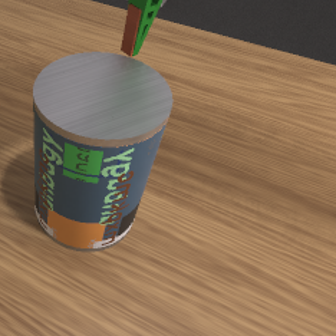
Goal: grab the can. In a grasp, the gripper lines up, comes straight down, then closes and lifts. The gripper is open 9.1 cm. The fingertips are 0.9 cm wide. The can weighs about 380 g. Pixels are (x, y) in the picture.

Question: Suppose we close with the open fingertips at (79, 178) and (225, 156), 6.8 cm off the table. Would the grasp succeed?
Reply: No.
